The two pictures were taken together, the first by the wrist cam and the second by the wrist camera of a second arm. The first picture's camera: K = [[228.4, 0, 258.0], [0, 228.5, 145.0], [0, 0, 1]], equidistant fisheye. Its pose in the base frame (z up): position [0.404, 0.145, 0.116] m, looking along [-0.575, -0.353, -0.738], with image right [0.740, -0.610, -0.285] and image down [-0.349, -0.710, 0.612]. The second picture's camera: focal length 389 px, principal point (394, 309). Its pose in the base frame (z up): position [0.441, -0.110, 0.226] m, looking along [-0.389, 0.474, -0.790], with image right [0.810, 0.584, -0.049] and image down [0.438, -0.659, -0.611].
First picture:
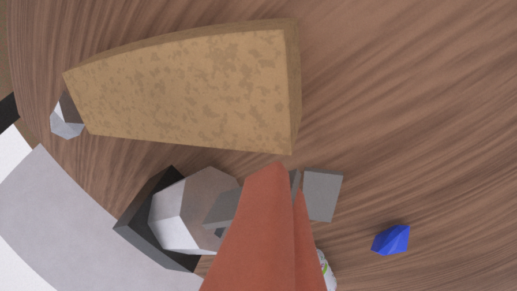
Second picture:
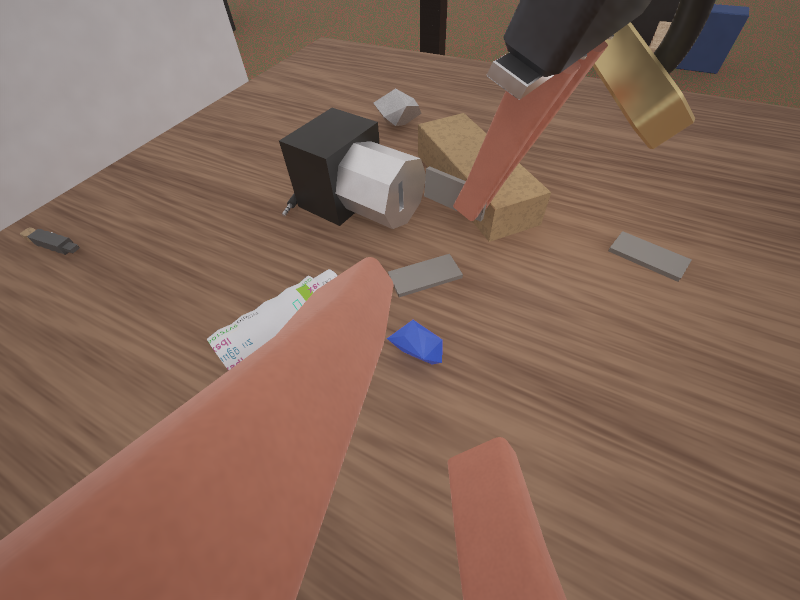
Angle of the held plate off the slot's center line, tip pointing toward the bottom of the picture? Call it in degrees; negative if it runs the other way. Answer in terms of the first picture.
-0.7
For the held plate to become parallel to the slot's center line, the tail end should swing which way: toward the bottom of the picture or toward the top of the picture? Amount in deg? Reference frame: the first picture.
0.7° up
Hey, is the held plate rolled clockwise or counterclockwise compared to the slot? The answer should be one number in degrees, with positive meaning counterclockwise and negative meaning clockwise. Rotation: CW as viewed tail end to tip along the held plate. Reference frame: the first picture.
-3.8
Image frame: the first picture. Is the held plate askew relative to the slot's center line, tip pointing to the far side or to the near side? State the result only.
near side
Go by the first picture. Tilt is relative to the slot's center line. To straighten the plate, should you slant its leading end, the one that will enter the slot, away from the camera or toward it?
away
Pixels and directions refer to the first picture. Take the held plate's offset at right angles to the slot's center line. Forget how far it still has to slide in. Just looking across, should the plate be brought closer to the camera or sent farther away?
farther away
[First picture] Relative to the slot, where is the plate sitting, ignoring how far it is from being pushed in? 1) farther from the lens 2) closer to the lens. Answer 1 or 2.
2
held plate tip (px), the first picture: (213, 210)
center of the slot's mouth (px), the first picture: (225, 219)
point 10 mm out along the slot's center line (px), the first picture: (236, 217)
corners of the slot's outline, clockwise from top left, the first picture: (229, 201), (234, 206), (220, 238), (214, 233)
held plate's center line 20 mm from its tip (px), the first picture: (241, 203)
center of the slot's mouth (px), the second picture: (401, 196)
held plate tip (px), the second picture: (426, 181)
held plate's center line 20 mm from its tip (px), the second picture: (449, 191)
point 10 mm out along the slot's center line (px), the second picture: (412, 201)
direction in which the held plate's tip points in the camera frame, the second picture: [-0.79, -0.48, 0.39]
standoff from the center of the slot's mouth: 11.4 mm
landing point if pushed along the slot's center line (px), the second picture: (413, 176)
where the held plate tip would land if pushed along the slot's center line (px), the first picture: (200, 213)
